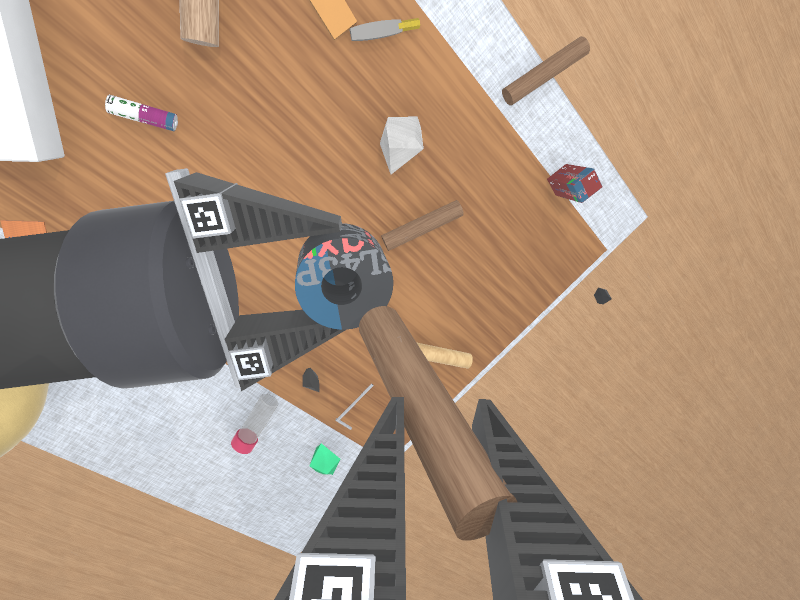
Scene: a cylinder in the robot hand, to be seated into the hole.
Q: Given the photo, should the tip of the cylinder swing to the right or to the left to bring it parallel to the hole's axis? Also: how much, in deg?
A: 9° right
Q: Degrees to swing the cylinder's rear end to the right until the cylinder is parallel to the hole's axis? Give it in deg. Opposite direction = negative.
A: -9
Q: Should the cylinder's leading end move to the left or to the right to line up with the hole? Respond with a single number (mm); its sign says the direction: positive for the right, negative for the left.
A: -12
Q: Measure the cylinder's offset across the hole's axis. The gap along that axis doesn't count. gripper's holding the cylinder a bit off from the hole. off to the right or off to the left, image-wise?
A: to the right
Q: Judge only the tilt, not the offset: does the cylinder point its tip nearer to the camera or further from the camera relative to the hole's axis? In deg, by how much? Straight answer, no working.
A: 11° nearer
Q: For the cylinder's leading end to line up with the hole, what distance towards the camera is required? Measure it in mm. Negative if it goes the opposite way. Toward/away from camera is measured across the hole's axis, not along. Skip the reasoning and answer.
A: 12
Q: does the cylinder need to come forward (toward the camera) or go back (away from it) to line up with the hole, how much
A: forward, 12 mm
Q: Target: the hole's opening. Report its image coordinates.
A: x=341, y=286
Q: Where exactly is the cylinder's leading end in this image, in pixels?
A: x=379, y=324
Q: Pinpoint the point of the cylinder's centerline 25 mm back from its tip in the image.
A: x=400, y=363
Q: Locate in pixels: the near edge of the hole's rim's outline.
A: x=337, y=267
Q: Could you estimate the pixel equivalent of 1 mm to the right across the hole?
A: 2.3
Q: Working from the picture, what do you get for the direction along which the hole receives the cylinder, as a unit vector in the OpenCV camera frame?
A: [-0.15, -0.40, 0.91]
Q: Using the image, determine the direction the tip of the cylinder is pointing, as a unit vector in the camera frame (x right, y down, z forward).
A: [-0.34, -0.52, 0.79]
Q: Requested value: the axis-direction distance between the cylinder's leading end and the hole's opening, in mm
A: 19
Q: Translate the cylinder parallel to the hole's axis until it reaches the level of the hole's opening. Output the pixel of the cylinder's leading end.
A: x=373, y=305
